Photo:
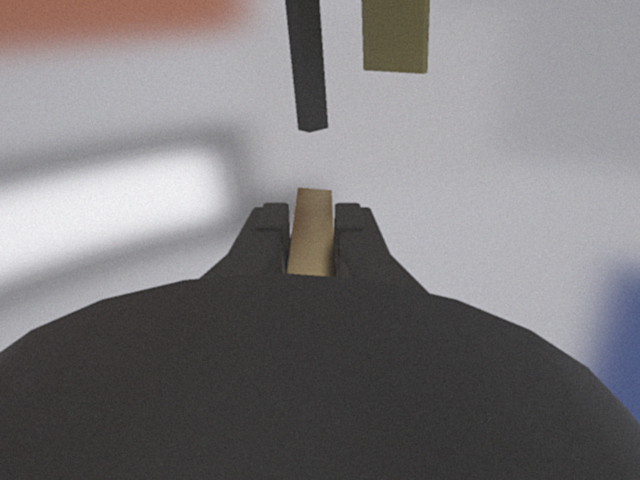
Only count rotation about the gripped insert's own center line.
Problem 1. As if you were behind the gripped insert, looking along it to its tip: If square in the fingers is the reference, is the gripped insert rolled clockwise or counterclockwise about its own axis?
clockwise
